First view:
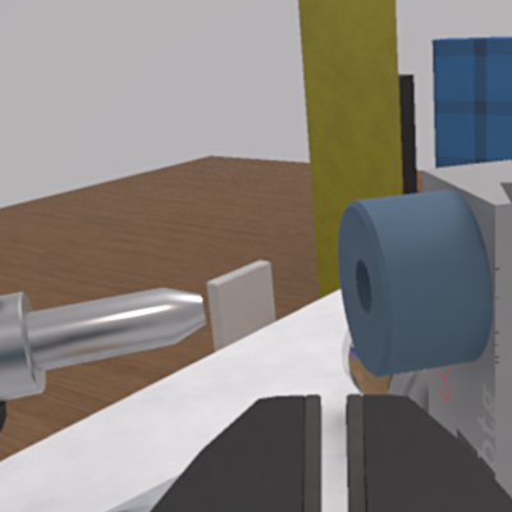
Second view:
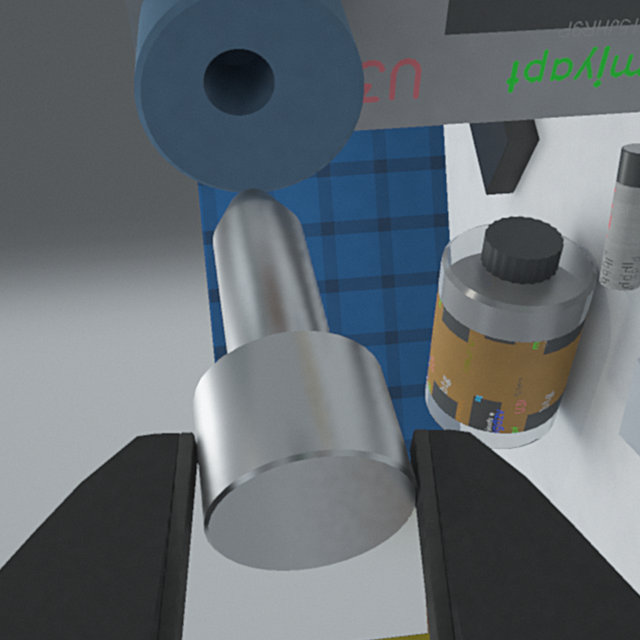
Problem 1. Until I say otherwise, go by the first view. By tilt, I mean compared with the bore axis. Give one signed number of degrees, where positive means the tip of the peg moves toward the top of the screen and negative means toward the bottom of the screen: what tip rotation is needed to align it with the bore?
-3
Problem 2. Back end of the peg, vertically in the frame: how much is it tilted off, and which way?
3°, down
